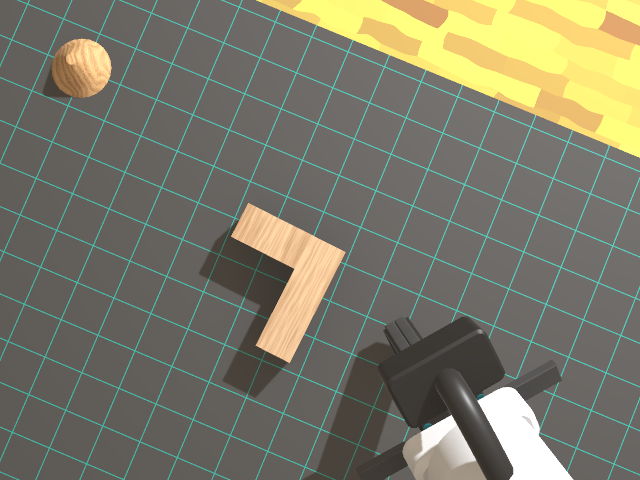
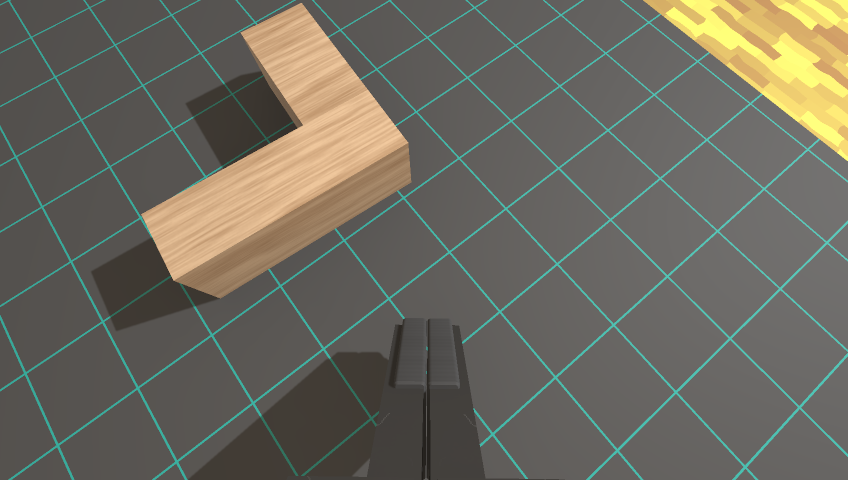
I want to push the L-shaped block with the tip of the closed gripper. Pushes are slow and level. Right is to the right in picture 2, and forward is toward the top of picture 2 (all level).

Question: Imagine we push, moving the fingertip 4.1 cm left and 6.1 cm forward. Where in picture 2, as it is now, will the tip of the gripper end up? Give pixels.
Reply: (310, 177)

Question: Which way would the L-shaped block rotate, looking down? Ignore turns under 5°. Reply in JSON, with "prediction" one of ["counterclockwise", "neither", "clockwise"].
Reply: {"prediction": "neither"}

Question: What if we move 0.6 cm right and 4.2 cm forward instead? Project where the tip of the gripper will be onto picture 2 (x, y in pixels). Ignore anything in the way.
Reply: (444, 227)
